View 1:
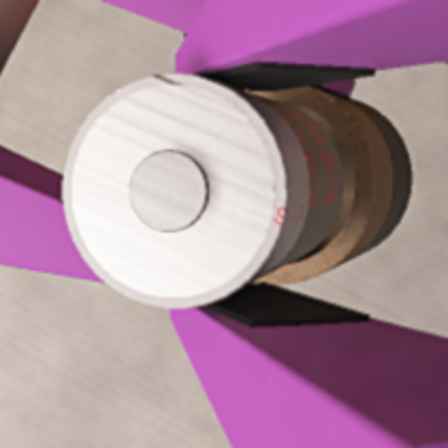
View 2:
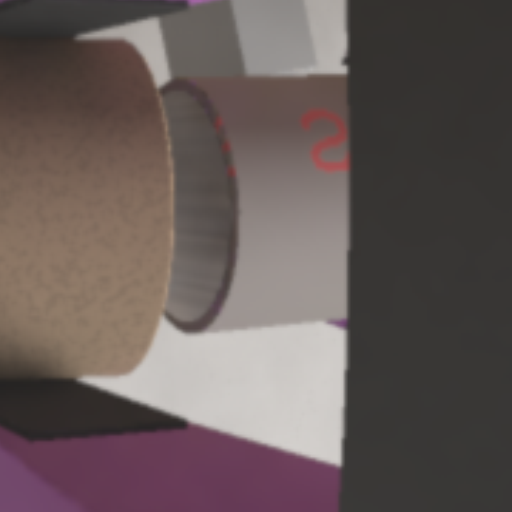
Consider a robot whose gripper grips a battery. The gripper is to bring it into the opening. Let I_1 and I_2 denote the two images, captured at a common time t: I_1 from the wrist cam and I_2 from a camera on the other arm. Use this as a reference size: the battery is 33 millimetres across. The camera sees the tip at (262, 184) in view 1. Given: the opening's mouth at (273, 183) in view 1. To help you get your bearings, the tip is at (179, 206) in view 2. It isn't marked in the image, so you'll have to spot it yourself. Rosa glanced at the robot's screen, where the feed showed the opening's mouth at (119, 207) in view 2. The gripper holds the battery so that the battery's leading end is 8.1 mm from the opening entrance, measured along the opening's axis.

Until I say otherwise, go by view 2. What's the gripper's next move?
Tilt the battery's rear end 3 degrees toward the bottom of the picture and 4 degrees to the near side, pivoting on its tip. Then guide it straight in.
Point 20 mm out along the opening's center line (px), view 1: (243, 186)
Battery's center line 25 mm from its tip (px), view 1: (232, 186)
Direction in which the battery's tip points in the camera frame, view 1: [0.32, 0.04, 0.95]
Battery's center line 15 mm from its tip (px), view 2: (281, 200)
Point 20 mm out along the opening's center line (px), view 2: (263, 205)
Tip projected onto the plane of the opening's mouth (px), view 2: (119, 206)
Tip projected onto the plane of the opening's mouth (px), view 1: (273, 183)
